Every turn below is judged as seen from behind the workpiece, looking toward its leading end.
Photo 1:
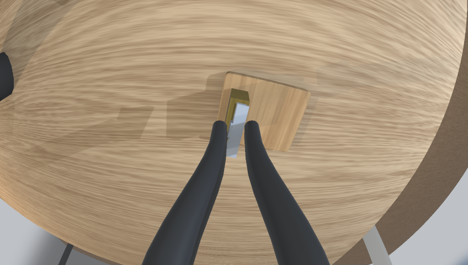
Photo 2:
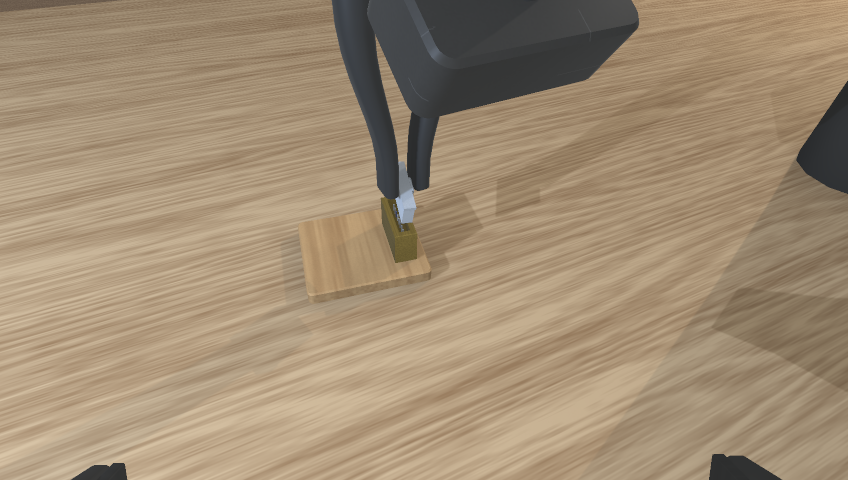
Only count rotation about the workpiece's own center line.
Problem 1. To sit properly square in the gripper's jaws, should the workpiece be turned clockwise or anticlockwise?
Anticlockwise
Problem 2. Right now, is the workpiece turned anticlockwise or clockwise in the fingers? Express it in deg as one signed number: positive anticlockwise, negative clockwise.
-14
